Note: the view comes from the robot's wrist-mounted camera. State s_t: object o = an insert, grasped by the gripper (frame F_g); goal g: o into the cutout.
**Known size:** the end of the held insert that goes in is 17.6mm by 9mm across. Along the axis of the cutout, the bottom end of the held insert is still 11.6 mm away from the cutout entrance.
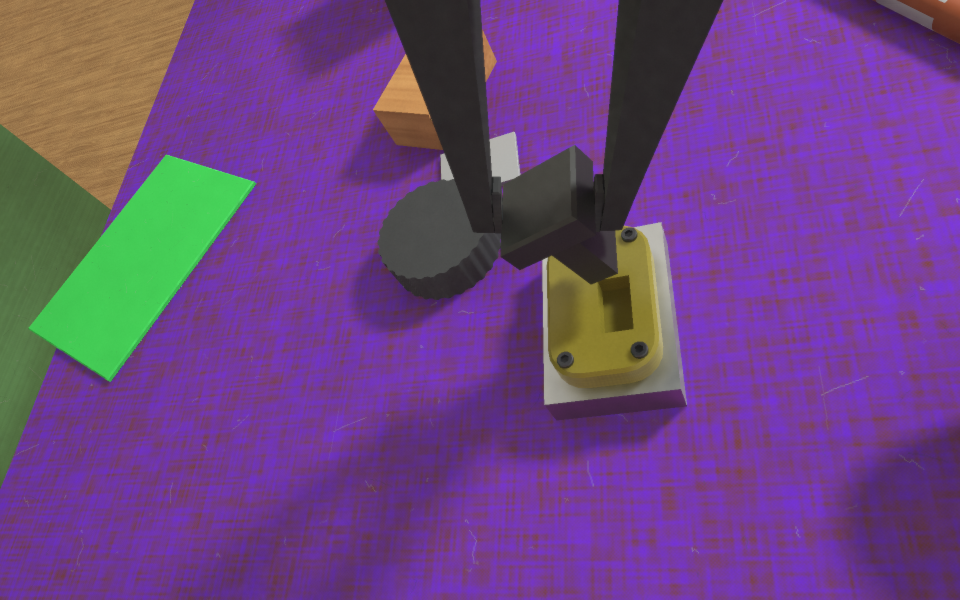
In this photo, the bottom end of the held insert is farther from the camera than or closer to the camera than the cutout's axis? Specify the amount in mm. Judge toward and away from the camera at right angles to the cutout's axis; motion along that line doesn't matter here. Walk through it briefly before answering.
Tip at (603,253), cutout at (614,304)
Gap along the axis ≈ 11.6 mm
Pushed straight in, it lands at (611,274)
Its miss has a component of 28.2 px farther from the camera
Scale that way ≈ 2.87 px/mm
Offset = 28.2 / 2.87 = 9.8 mm
=> Farther, 9.8 mm
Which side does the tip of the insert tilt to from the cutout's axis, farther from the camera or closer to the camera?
Closer
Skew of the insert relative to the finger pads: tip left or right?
Right
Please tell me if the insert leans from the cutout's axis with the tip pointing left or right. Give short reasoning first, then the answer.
Tip at (603,253)
30 mm back along its center line: (536,200)
If it were straight, that would be at (576,189)
The difference has a component of 40.9 px left
At about 3.96 px/mm, that's 40.9 / 3.96 = 10.3 mm
Its back end leans asin(10.3 / 30) = 20° that way, so its tip points right
=> Right
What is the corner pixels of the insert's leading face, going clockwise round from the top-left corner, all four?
(588,235), (614,223), (618,273), (591,284)
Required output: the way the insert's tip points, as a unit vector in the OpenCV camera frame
[0.67, 0.42, 0.61]
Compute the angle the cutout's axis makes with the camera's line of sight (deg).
32 deg
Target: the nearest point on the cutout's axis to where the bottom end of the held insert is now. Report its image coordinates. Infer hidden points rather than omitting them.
(606,283)
